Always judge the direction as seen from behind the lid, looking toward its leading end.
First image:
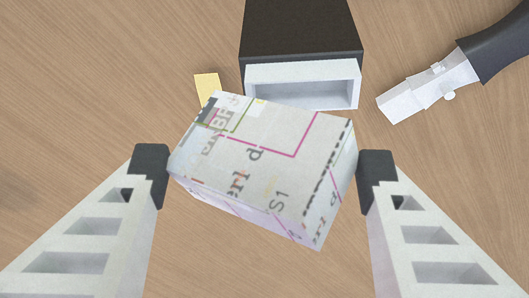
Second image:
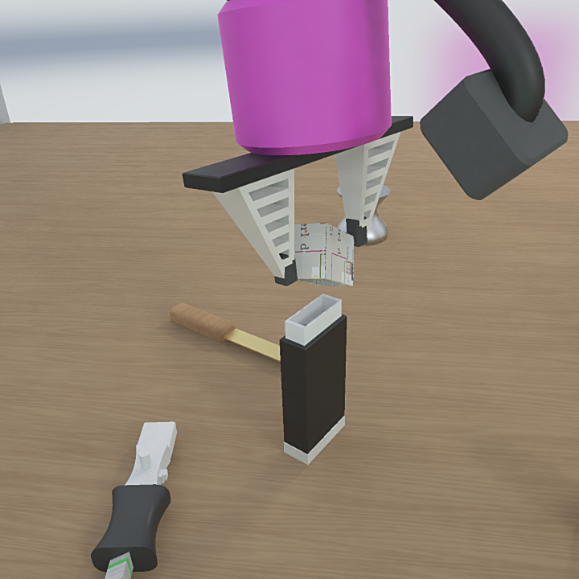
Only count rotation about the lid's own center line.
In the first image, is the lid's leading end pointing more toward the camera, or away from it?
Away
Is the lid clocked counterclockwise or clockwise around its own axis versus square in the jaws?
Counterclockwise
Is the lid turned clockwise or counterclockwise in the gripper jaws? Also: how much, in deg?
21.8 degrees counterclockwise
